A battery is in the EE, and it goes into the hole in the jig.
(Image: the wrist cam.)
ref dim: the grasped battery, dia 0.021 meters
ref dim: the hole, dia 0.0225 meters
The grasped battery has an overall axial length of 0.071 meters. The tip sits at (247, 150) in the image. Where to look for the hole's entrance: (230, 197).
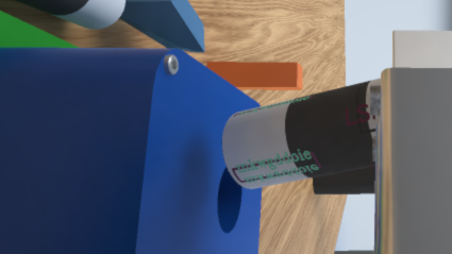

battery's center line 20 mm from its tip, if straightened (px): (321, 150)
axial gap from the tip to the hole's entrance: 0.0129 m

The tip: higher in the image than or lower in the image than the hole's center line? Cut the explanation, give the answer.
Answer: higher

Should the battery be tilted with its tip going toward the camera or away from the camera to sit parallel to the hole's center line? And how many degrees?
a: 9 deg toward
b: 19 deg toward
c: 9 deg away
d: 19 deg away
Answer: b

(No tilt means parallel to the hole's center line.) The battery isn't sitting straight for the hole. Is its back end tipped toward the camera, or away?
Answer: Toward
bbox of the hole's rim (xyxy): [217, 162, 241, 233]
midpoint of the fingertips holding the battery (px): (438, 87)
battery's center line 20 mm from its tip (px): (313, 135)
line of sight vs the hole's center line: 71 deg
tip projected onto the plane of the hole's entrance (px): (198, 150)
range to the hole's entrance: 15.8 cm

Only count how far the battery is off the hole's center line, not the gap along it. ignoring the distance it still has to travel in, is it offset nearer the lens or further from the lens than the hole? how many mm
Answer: nearer the lens, 27.2 mm

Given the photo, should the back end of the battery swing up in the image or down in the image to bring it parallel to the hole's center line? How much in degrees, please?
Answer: 9 deg down

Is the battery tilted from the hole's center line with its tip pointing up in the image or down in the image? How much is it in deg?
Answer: 9 deg down
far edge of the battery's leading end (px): (269, 150)
